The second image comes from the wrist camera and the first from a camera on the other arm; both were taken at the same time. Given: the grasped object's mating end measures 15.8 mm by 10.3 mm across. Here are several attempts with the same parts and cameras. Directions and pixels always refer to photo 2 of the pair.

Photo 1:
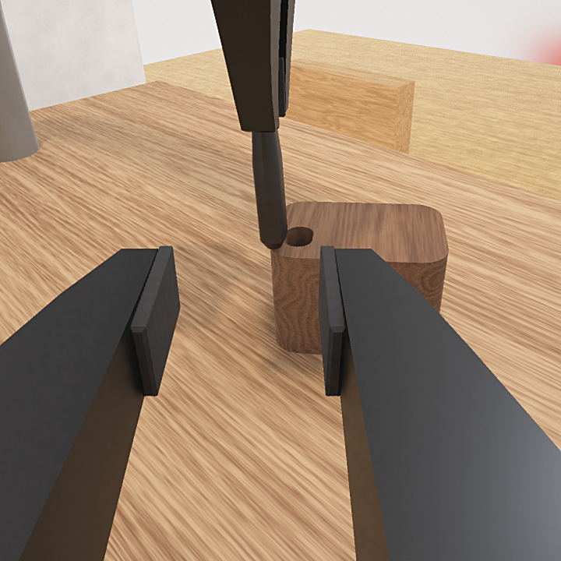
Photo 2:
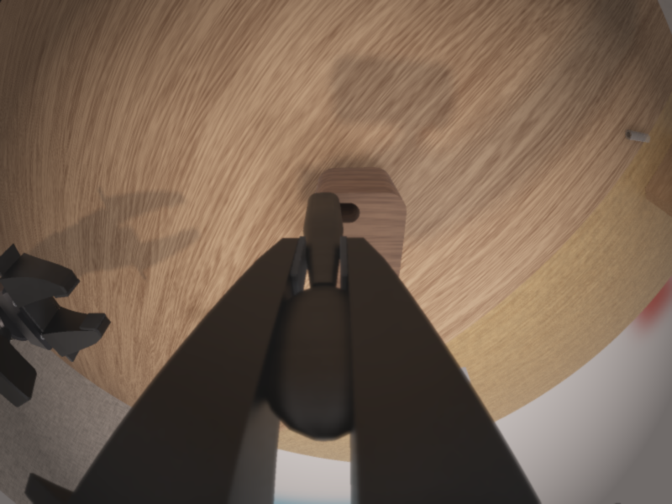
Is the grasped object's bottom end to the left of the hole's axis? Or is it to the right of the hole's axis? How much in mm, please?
left, 10.6 mm

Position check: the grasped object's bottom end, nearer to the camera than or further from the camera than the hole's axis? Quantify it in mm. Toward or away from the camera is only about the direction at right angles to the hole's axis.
nearer, 7.7 mm

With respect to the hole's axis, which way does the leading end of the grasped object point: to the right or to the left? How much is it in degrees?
left, 3.0°

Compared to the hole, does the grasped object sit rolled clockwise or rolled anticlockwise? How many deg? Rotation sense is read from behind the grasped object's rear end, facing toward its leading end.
clockwise, 1.6°

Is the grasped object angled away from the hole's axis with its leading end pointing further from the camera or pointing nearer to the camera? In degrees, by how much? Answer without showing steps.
further, 2.7°
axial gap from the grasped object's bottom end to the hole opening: 1.5 mm

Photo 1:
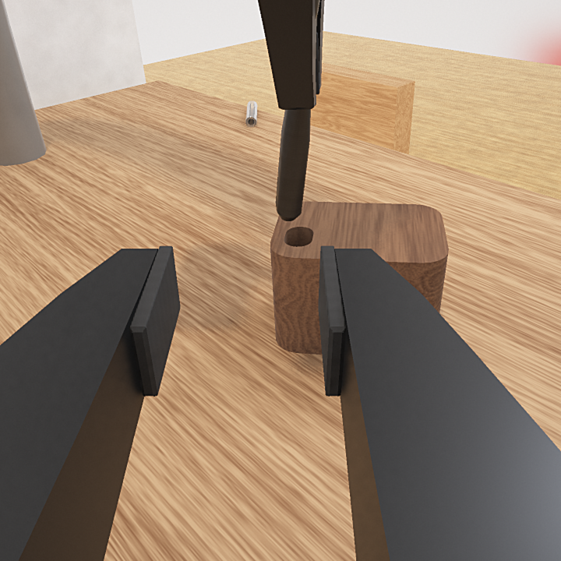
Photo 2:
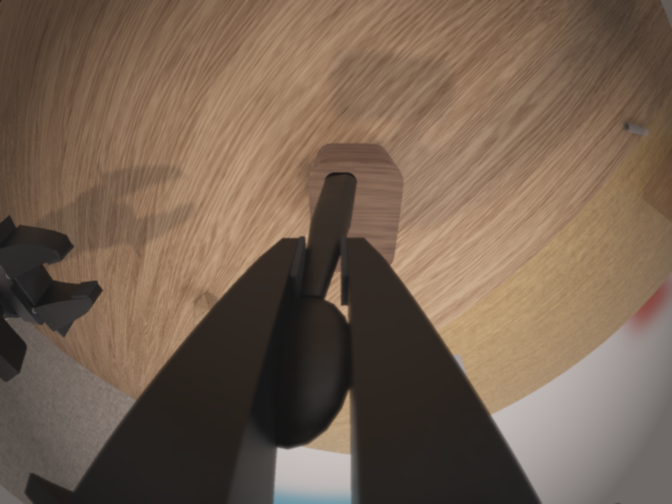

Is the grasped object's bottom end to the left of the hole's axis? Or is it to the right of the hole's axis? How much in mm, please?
right, 0.2 mm

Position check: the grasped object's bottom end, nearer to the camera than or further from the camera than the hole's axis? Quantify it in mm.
nearer, 4.4 mm

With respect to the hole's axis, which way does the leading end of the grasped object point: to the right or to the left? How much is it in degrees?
right, 6.7°

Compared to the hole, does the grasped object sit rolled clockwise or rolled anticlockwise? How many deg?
anticlockwise, 12.6°

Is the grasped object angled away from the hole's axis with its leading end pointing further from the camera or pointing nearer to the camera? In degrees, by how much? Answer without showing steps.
nearer, 7.7°
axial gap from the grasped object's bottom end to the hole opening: 9.9 mm
